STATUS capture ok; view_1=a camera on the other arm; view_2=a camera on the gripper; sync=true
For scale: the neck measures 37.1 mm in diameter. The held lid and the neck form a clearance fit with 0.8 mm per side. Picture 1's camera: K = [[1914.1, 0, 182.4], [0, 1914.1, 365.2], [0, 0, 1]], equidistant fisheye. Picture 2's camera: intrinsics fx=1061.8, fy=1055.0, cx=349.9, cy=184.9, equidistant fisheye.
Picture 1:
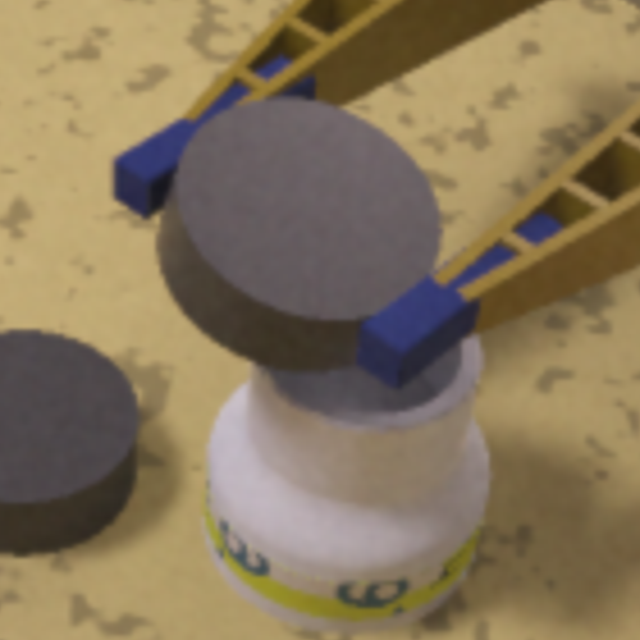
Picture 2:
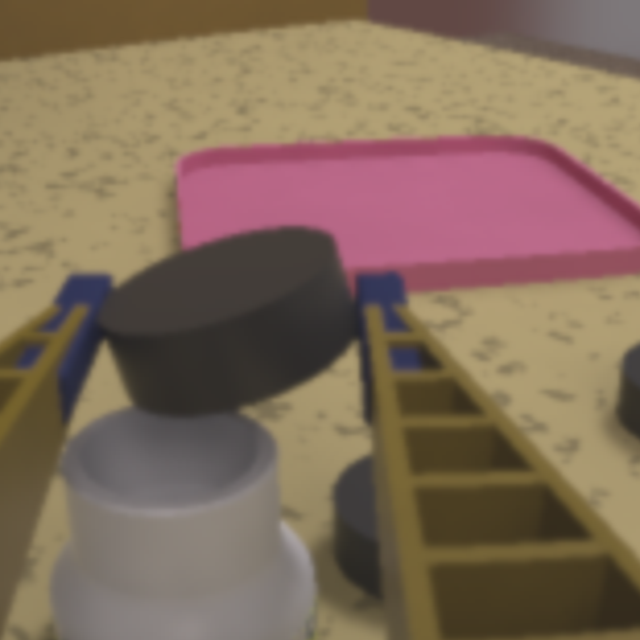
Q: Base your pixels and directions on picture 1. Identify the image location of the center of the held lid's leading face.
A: x=285, y=261
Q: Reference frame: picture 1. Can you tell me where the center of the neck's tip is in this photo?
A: x=368, y=344
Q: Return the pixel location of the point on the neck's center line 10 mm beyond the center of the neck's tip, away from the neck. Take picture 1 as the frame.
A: x=375, y=299
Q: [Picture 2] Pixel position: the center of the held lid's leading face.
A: x=242, y=354
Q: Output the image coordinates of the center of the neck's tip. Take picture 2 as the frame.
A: x=168, y=450
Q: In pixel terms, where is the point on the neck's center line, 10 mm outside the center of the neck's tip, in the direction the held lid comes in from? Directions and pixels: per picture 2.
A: x=164, y=399
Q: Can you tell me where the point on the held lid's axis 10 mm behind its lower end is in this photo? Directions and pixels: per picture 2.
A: x=224, y=302
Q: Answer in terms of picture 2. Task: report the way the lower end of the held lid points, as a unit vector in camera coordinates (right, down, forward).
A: [0.26, 0.93, 0.27]
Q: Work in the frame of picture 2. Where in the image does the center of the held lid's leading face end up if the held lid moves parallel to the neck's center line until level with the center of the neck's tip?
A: x=245, y=428
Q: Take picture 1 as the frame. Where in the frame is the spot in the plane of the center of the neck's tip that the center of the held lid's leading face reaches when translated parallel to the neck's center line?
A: x=278, y=327
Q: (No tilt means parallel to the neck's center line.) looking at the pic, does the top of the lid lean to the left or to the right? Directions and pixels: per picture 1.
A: right
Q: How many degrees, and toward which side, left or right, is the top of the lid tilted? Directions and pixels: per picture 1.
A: 12 degrees, right
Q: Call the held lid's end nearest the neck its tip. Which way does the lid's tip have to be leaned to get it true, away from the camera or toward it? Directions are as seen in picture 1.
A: Toward
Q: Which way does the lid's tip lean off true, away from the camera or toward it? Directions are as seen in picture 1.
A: Away
